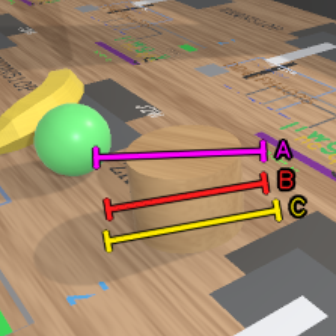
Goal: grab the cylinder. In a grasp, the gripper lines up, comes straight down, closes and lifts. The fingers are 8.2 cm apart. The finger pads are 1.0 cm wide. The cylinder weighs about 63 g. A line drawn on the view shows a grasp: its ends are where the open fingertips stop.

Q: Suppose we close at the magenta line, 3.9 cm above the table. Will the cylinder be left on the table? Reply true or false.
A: false
